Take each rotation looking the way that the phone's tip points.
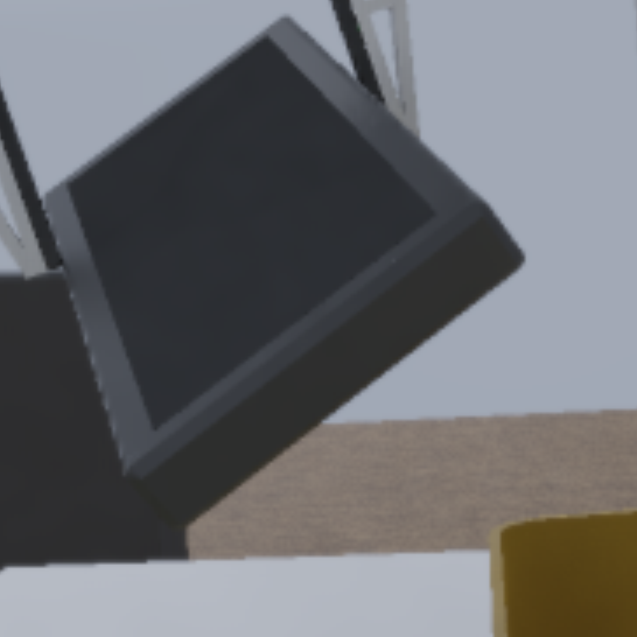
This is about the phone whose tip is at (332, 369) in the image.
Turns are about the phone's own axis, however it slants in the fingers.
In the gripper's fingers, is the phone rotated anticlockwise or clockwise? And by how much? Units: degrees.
Clockwise, 18.7°
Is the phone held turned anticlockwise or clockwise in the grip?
Clockwise
